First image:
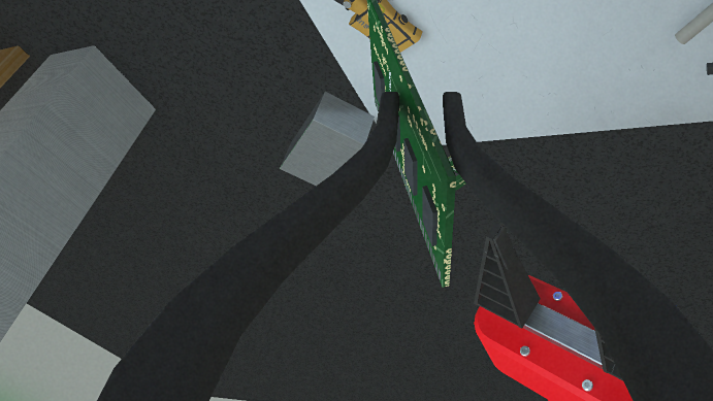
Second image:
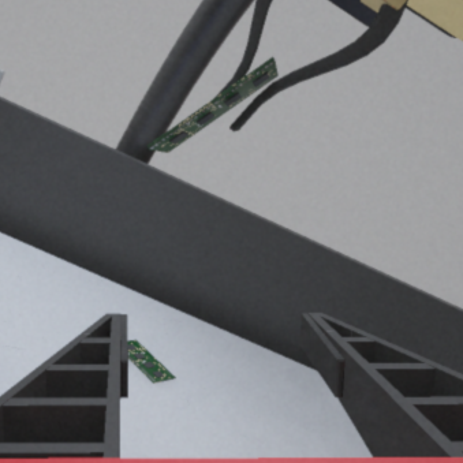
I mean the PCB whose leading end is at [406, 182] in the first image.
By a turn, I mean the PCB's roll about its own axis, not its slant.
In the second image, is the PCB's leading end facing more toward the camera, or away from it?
Toward

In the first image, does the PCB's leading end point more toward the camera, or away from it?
Away

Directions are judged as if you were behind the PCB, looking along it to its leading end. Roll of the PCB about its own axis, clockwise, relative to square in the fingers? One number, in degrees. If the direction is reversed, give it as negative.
-17

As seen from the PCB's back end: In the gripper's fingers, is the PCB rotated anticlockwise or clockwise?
Anticlockwise
